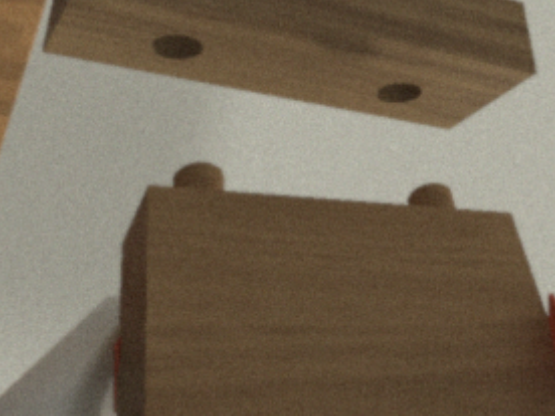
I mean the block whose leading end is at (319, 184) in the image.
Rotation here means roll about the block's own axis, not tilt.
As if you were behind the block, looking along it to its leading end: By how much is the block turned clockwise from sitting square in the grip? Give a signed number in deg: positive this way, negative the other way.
+23
